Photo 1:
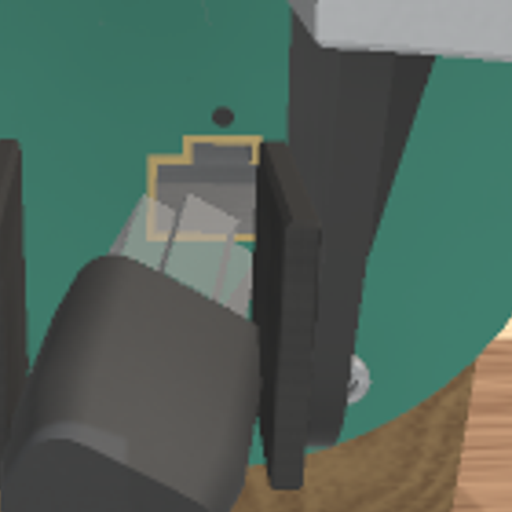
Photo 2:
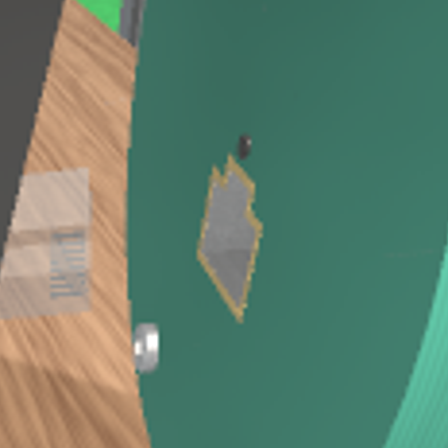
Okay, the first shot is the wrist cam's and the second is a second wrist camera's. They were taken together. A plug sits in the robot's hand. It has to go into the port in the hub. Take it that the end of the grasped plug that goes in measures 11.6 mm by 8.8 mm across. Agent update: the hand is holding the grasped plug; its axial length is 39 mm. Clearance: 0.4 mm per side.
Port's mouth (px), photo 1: (219, 199)
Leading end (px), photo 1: (184, 250)
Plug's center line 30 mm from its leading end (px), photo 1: (128, 442)
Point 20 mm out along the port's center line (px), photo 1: (240, 278)
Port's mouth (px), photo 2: (227, 242)
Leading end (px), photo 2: (90, 240)
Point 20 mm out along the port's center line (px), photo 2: (16, 259)
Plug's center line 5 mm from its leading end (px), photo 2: (38, 245)
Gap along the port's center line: 12.0 mm
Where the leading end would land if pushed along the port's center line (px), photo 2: (212, 230)
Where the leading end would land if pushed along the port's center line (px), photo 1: (176, 204)
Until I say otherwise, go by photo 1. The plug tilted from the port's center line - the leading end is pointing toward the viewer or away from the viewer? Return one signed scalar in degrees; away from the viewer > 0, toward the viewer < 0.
-4
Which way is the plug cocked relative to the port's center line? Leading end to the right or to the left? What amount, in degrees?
Right, 13°
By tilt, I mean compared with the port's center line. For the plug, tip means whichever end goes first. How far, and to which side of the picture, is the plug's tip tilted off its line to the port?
13° to the right
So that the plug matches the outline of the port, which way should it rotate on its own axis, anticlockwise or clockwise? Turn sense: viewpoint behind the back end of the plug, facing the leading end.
Anticlockwise
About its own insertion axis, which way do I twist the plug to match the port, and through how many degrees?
Counterclockwise, through 27 degrees.
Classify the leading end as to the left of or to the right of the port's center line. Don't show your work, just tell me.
Left
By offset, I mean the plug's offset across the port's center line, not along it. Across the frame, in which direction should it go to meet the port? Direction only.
right
